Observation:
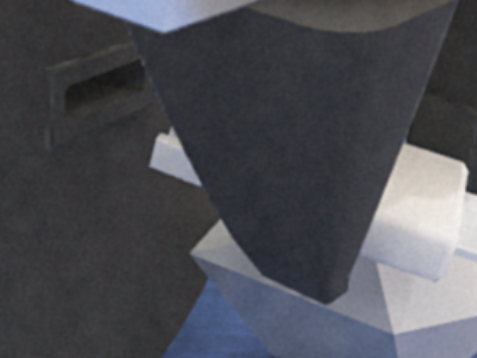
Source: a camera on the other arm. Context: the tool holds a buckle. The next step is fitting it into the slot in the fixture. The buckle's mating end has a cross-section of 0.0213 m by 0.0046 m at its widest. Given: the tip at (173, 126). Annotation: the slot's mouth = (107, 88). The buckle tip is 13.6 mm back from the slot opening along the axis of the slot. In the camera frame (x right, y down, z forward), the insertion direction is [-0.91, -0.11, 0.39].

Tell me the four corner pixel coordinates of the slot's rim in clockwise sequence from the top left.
(65, 86), (145, 56), (144, 90), (65, 124)
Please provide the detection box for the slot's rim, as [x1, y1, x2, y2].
[65, 56, 145, 124]
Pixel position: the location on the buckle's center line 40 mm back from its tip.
(443, 216)
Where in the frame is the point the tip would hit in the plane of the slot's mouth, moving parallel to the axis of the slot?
(92, 112)
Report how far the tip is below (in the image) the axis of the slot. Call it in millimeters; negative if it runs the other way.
3.8
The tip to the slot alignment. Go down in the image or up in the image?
up
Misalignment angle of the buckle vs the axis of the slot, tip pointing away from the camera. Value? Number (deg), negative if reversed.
-17
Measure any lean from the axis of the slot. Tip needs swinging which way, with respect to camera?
Away from the camera.
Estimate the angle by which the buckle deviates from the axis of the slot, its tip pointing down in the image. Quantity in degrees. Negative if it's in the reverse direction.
-9
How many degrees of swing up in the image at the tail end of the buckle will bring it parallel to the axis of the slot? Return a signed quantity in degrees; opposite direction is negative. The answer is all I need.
9
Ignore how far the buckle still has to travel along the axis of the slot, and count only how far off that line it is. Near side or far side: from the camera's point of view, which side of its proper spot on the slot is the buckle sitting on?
Near side
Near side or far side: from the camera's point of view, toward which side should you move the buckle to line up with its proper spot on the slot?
Far side
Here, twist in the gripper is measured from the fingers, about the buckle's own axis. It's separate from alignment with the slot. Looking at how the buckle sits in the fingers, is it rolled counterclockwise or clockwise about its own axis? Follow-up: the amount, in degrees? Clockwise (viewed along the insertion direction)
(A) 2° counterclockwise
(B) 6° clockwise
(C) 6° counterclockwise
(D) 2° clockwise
B
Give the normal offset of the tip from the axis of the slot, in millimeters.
4.7 mm
